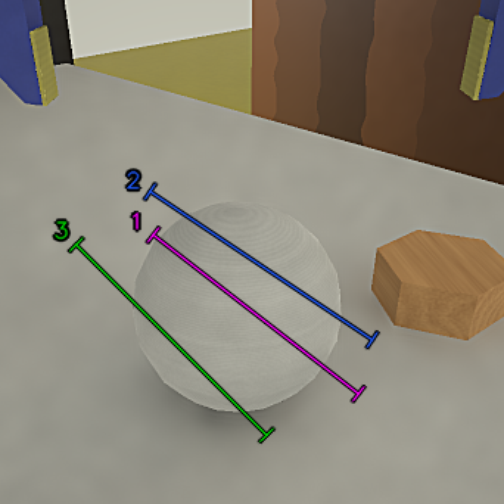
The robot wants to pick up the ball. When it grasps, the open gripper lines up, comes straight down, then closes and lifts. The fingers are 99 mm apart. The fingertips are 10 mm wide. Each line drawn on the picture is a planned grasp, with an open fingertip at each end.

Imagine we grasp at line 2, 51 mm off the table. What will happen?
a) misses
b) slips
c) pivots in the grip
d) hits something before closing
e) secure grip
b
